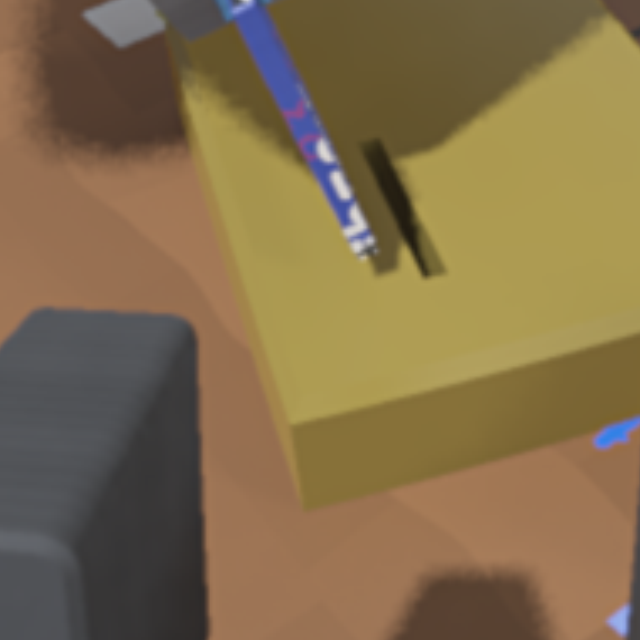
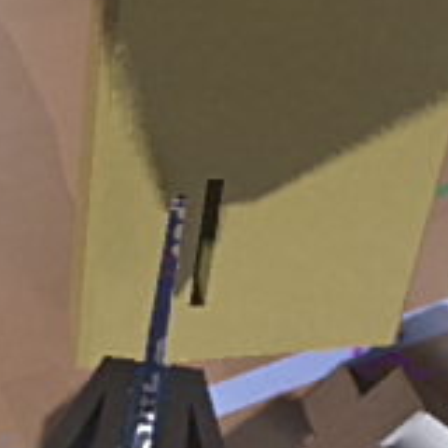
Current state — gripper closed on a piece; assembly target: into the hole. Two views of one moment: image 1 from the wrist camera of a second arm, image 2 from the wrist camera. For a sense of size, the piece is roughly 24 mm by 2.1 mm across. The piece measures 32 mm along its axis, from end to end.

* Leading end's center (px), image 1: (338, 186)
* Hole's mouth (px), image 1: (399, 204)
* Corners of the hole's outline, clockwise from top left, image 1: (357, 142), (379, 137), (448, 273), (423, 279)
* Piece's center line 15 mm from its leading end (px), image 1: (286, 81)
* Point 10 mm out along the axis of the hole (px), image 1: (395, 130)
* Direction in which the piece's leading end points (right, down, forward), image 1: [0.31, 0.75, 0.58]
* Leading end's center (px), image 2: (170, 261)
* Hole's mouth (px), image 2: (205, 245)
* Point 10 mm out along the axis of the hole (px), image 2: (221, 285)
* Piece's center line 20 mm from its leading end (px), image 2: (156, 348)
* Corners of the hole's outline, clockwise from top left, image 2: (207, 179), (224, 179), (204, 306), (188, 307)
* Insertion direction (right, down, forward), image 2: [-0.24, -0.47, 0.85]
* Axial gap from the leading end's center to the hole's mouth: 4 mm
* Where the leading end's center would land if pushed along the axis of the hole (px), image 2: (165, 245)
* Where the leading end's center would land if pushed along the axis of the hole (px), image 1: (341, 215)
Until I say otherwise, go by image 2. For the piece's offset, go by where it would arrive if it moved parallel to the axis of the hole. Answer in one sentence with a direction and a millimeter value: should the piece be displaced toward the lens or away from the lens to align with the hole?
It should be displaced 3 mm away from the lens.
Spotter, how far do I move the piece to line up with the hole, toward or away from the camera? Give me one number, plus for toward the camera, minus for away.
-3 mm
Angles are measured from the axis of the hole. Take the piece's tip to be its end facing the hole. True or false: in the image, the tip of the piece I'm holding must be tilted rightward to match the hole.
False
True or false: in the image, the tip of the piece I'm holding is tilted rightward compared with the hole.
True
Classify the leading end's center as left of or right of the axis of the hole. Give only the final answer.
Left
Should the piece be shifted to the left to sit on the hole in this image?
No
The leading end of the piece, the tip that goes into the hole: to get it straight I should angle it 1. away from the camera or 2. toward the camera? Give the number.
2
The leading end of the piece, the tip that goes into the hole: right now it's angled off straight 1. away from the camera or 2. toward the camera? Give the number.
1
